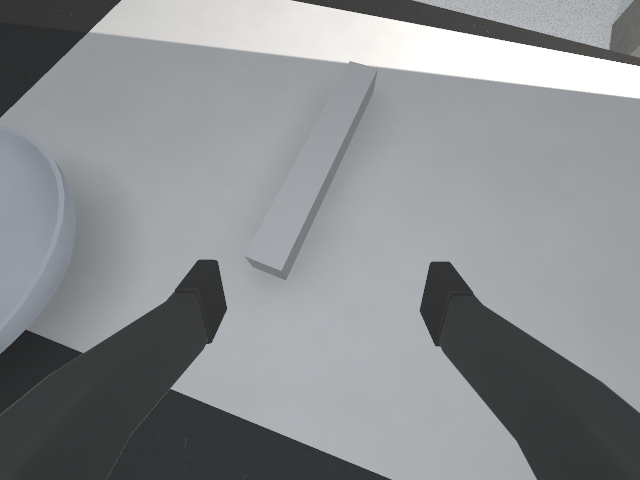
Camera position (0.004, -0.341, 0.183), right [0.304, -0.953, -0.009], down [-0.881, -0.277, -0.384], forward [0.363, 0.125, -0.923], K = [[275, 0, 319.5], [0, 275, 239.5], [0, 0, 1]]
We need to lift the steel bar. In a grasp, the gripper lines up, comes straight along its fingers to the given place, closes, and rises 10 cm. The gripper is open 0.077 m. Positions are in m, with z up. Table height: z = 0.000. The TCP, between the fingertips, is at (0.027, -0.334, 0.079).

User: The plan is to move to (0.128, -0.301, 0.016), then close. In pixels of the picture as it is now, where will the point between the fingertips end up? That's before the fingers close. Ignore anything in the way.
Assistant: (321, 165)

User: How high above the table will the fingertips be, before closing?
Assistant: 0.016 m

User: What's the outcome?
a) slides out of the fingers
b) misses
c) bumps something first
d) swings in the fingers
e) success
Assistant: d

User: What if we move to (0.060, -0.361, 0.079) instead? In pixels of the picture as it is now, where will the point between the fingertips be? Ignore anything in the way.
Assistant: (408, 232)

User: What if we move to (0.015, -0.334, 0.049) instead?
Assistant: (315, 325)

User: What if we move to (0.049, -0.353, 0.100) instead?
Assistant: (397, 226)

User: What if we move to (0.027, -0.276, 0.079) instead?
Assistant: (189, 244)
